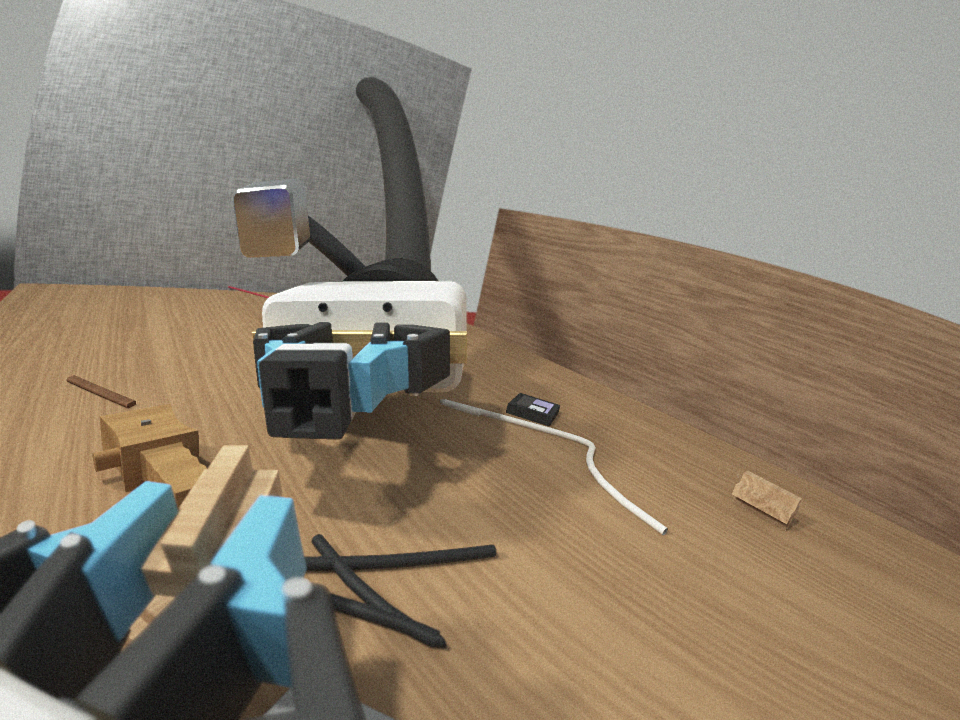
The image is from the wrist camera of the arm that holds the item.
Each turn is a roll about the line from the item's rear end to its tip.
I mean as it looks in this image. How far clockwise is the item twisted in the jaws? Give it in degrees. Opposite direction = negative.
0.1
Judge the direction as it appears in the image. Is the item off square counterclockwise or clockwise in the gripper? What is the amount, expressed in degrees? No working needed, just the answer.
Clockwise, 0.1°
